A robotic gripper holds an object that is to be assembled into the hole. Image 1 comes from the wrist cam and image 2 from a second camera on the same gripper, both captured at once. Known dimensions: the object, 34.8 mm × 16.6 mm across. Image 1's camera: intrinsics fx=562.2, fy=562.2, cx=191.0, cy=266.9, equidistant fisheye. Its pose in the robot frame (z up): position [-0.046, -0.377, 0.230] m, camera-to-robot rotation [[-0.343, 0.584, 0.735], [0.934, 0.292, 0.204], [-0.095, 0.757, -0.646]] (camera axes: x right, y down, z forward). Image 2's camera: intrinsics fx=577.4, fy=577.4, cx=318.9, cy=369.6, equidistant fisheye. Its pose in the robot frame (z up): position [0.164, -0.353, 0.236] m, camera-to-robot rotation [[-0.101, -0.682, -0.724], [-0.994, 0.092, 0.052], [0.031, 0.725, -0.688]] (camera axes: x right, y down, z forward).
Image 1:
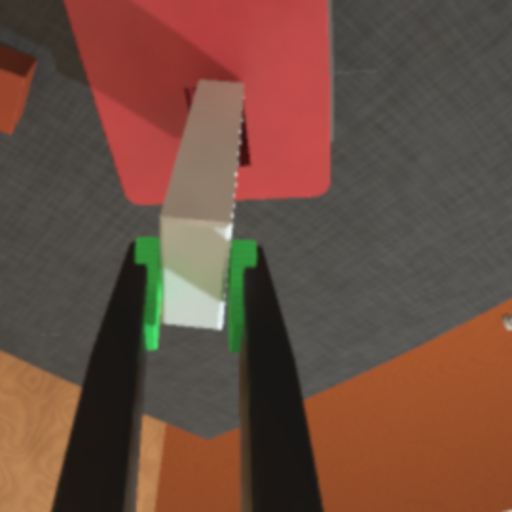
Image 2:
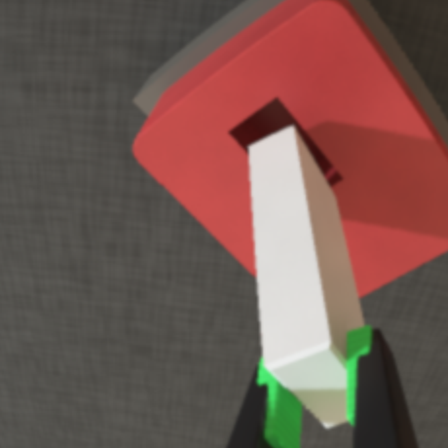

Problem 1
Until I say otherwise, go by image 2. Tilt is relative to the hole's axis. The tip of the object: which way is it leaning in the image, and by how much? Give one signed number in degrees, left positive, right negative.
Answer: 6°
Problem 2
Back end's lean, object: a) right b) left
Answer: a
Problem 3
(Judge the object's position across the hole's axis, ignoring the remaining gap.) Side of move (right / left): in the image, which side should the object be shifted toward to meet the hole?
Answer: Left
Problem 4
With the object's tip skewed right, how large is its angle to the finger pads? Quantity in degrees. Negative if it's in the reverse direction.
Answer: -5
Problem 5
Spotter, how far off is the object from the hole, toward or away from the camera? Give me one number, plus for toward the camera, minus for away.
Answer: -4 mm
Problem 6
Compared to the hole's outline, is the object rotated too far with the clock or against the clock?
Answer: with
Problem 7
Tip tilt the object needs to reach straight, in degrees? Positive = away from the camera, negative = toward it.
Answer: +8°
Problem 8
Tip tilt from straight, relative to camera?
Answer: 8° toward the camera.
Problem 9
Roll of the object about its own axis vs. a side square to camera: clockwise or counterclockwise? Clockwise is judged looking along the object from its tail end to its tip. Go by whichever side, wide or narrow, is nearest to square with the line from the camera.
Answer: counterclockwise
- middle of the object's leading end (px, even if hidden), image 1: (219, 122)
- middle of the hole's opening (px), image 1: (219, 128)
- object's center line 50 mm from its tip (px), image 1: (208, 190)
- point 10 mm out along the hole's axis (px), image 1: (217, 143)
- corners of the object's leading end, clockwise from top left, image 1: (202, 81), (241, 84), (235, 161), (198, 158)
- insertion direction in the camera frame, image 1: [0.10, -0.76, 0.65]
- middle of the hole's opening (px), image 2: (287, 155)
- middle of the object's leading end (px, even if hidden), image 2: (293, 170)
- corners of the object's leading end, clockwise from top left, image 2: (252, 145), (291, 127), (331, 193), (295, 209)
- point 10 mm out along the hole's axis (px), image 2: (286, 167)
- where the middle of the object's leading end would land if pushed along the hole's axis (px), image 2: (293, 166)
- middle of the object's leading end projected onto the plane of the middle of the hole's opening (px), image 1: (219, 118)
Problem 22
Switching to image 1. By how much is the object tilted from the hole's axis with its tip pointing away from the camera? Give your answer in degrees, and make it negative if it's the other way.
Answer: 10
